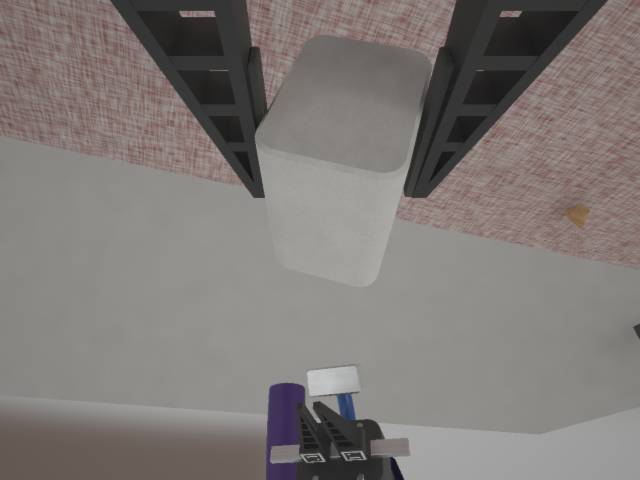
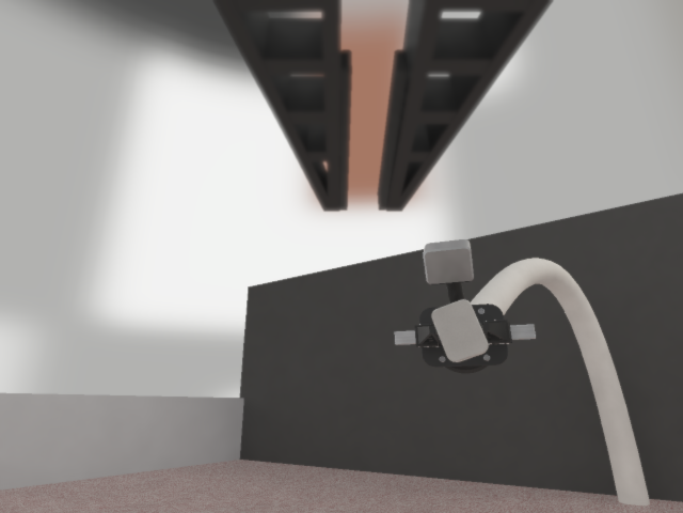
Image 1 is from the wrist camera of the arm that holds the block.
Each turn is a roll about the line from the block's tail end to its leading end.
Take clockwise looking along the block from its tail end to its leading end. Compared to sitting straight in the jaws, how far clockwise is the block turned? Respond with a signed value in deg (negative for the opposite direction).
16.7
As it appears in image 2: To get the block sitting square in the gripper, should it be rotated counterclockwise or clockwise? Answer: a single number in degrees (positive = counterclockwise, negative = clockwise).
-16.7
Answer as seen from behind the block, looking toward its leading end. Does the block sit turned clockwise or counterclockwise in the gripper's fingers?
Clockwise
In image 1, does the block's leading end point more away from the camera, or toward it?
Away
